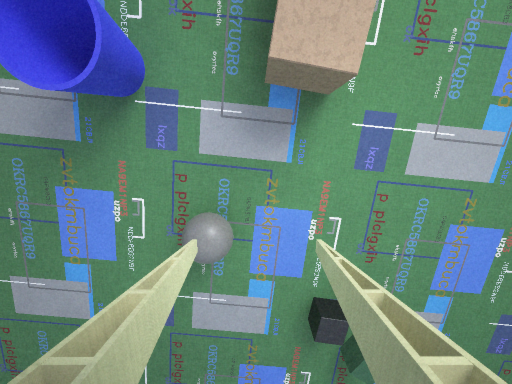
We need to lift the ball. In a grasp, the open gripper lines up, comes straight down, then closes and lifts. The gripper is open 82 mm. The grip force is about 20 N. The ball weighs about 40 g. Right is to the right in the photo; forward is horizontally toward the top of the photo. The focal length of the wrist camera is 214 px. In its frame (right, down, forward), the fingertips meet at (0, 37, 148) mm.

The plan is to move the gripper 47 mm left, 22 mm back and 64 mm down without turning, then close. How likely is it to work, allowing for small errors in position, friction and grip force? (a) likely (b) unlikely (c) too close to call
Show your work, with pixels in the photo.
Open fingertips: (168, 236) and (250, 235)
Their height above the table: 24 mm
Way in: clear.
The fingers overlap it by 27 mm from their tips.
Width at the pads: 50 mm
Once gripped, the pads press on it head-on.
Weight: about 40 g
Center of mass: (208, 237), 1 mm horizontally from the middle of where it's gripped
The pads can hold that.
Answer: a
